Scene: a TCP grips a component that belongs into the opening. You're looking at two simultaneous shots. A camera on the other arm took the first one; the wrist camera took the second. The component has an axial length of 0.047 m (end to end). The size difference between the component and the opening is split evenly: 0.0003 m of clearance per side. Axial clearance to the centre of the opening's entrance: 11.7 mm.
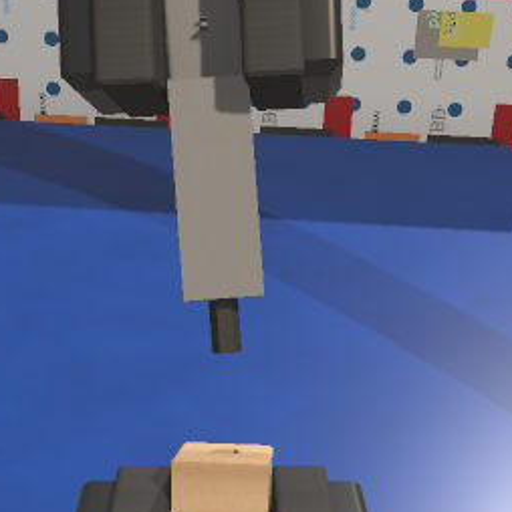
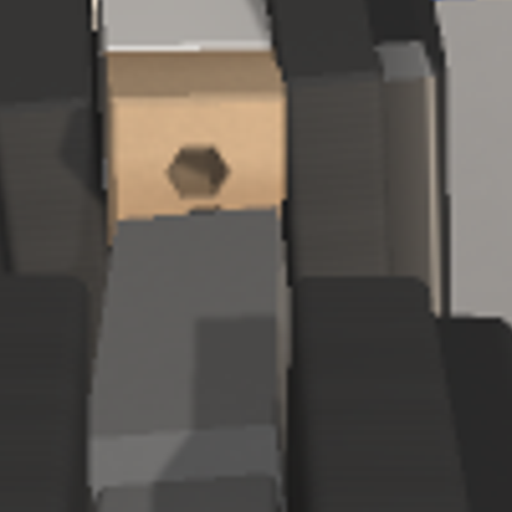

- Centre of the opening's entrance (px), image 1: (224, 451)
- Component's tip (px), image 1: (227, 352)
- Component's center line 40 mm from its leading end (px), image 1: (202, 21)
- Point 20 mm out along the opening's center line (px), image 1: (227, 284)
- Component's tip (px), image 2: (208, 229)
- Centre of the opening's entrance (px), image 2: (197, 173)
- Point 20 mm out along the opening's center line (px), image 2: (219, 326)
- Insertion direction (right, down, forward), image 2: [-0.08, -0.39, 0.92]
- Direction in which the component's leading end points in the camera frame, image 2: [0.02, -0.34, 0.94]
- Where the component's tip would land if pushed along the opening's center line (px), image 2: (196, 144)
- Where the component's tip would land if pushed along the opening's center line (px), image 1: (224, 447)
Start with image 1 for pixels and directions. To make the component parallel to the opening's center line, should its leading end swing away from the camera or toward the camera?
Away
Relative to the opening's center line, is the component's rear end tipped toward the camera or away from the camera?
Away
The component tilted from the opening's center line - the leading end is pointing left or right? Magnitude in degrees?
Right, 6°
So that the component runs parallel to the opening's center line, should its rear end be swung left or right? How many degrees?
Right, 6°
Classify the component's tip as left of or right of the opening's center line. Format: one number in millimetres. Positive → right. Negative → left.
0.1
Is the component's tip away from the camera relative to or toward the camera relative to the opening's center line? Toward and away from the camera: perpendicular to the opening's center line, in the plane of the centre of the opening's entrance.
Away
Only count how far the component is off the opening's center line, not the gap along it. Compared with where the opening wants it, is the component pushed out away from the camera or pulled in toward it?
Pushed out
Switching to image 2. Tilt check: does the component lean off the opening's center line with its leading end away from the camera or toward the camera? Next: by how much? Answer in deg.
Away, 3°
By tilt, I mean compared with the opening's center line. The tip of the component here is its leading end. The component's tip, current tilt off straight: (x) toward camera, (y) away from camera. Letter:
y
